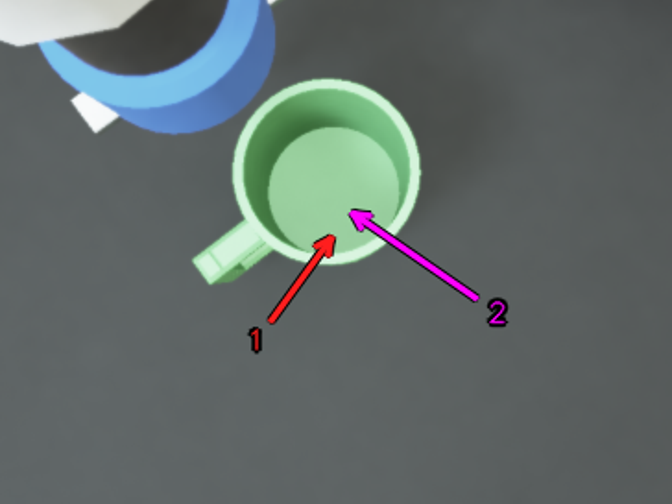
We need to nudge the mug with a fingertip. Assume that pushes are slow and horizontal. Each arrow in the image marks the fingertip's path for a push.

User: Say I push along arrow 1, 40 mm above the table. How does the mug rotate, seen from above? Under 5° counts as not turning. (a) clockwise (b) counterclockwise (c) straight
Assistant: b

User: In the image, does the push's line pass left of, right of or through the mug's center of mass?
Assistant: Right of it

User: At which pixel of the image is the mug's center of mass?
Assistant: [320, 192]

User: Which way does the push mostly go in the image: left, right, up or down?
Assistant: up
